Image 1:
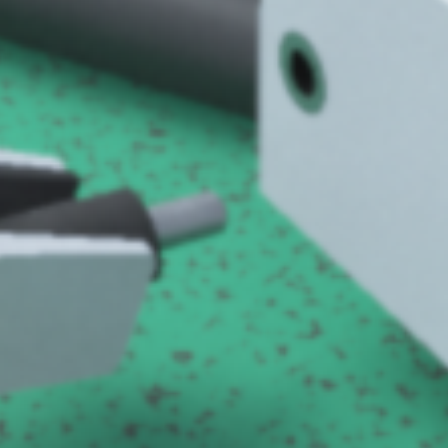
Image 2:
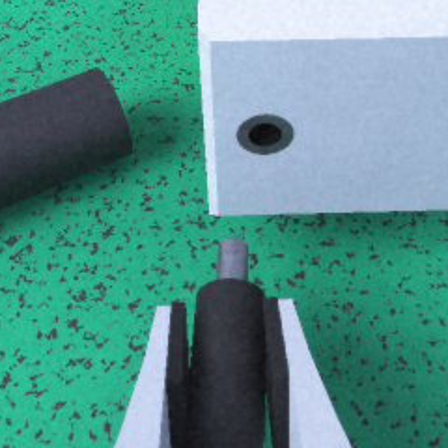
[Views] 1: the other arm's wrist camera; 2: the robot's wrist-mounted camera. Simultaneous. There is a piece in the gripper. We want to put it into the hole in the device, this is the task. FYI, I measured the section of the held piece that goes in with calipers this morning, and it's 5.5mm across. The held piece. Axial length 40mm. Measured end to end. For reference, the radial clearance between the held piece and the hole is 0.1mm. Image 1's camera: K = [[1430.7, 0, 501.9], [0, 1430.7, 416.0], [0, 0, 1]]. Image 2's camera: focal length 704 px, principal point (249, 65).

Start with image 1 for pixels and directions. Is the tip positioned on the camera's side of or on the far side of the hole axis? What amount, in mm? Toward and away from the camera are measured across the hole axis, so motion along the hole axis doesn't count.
Far side, 17 mm
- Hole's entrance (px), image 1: (302, 73)
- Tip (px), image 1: (221, 210)
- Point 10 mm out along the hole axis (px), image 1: (227, 95)
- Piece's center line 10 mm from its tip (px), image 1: (147, 232)
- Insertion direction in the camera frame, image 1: [0.76, -0.37, 0.53]
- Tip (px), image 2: (233, 244)
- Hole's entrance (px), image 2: (265, 134)
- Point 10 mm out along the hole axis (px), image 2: (268, 180)
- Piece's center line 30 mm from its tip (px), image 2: (225, 413)
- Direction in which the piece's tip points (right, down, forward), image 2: [0.02, -0.64, 0.77]
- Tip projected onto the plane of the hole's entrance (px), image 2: (233, 210)
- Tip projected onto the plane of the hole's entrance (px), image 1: (272, 193)
